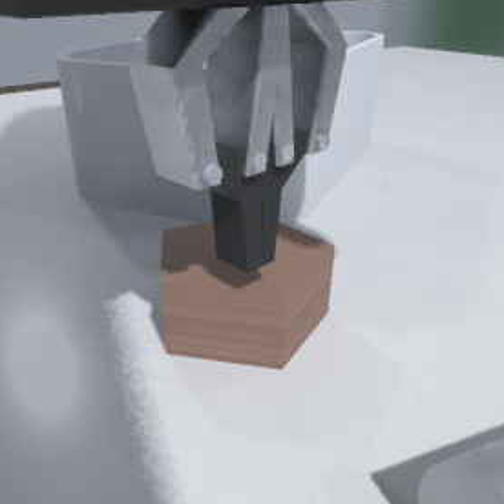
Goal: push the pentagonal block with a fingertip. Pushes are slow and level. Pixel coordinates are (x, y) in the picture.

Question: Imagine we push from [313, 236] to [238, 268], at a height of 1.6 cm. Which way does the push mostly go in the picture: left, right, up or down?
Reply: left

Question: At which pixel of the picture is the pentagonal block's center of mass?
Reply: [240, 285]

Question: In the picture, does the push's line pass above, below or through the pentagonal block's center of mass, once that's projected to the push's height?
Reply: Above it

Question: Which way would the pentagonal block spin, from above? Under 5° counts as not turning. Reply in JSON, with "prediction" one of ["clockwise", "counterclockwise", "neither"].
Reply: {"prediction": "counterclockwise"}
